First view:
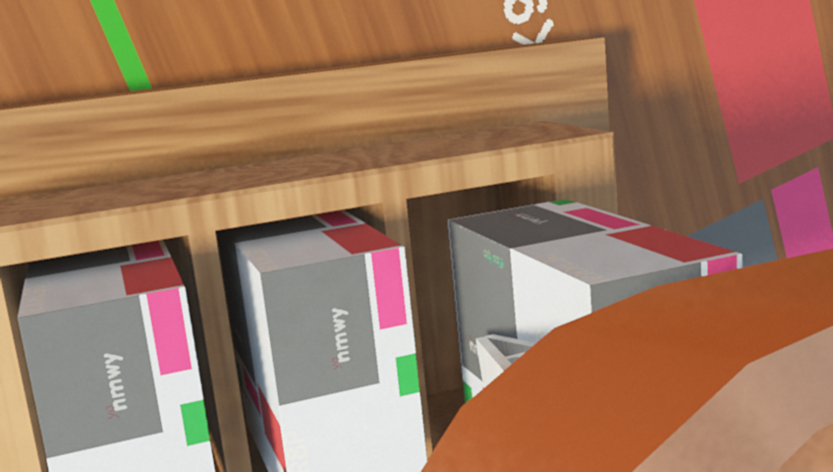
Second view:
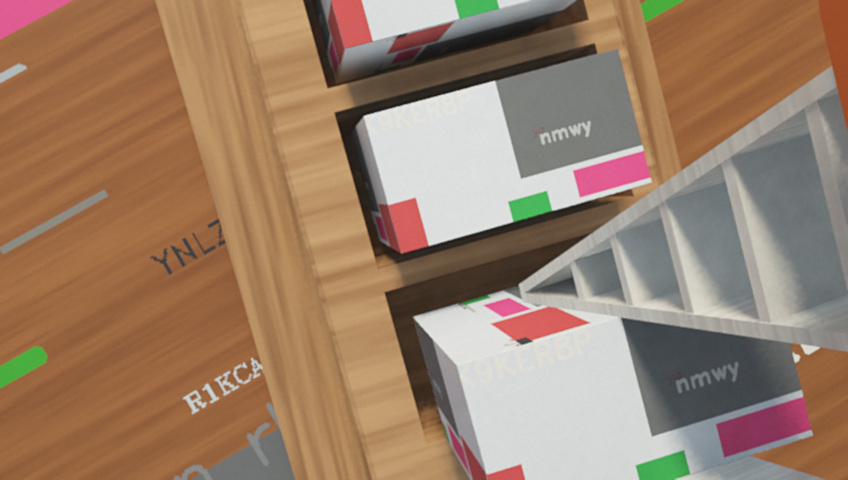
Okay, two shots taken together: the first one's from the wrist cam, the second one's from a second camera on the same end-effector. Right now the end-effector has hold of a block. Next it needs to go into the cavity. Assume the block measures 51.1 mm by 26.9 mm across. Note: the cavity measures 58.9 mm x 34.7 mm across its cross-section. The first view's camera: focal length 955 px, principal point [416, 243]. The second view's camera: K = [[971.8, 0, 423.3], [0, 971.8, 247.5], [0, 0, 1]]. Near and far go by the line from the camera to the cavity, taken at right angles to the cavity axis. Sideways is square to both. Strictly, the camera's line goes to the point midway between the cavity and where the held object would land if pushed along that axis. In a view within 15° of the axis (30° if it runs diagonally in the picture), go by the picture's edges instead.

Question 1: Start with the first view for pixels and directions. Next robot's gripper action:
It's lined up and straight, so push it straight in.
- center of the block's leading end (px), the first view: [517, 325]
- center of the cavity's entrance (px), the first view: [493, 316]
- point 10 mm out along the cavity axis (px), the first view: [512, 328]
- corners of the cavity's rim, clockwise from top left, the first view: [405, 198], [554, 173], [571, 421], [432, 456]
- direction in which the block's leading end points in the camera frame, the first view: [-0.33, -0.19, 0.92]
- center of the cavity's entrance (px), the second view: [533, 330]
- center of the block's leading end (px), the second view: [545, 343]
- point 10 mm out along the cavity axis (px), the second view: [545, 337]
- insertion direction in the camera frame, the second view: [-0.12, -0.05, 0.99]
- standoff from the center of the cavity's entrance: 8.8 mm
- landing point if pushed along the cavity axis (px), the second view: [535, 337]
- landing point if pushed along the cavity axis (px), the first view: [500, 315]
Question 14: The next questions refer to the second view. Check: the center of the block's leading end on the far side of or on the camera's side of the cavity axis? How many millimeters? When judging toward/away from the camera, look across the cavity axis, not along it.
far side, 1.2 mm
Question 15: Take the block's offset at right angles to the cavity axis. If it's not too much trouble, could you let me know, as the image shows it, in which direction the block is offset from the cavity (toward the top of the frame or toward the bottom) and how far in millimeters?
Toward the bottom of the frame, 1.1 mm
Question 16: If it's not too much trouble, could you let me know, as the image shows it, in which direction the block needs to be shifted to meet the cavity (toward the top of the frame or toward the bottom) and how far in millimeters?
Toward the top of the frame, 1.1 mm
